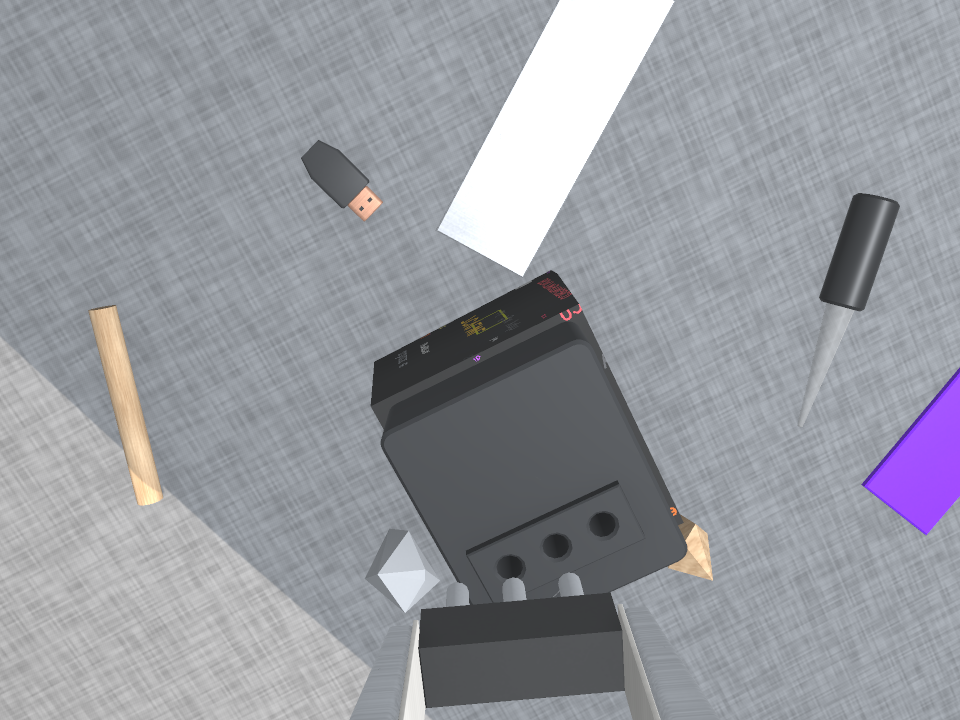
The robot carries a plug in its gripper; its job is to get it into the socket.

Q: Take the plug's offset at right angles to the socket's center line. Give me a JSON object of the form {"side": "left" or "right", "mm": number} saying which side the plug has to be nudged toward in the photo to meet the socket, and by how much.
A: {"side": "right", "mm": 10.8}

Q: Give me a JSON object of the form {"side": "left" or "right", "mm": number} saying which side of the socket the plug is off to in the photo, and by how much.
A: {"side": "left", "mm": 10.8}

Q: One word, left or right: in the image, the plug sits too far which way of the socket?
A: left

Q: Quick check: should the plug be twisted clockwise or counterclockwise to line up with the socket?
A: counterclockwise

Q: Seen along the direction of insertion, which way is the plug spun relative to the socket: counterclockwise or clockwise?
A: It's spun clockwise.

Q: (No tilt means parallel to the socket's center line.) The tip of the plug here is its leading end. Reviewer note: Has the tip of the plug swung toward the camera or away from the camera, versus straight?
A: The tip has swung 2° toward the camera.
